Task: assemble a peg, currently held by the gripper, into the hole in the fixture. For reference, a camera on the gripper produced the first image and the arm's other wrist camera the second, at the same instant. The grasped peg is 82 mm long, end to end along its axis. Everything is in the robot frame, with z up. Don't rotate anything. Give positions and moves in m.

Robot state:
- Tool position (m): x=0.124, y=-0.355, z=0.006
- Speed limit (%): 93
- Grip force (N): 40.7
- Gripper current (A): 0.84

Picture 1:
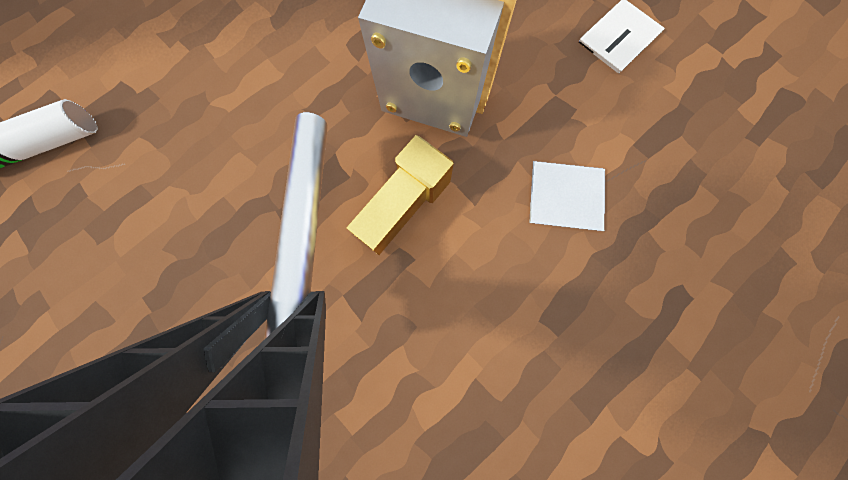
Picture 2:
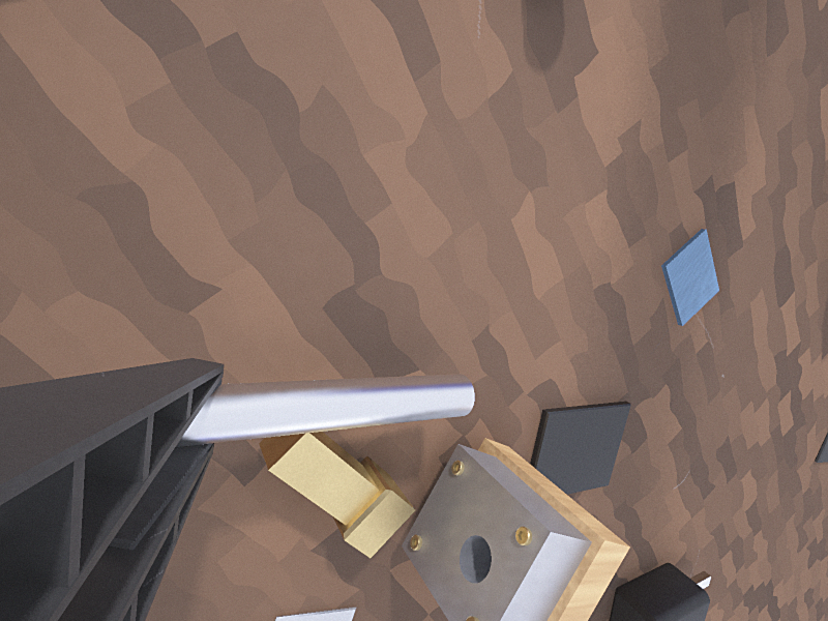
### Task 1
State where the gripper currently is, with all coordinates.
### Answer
x=0.124, y=-0.355, z=0.006
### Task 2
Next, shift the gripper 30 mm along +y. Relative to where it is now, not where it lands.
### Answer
x=0.000, y=0.030, z=0.000
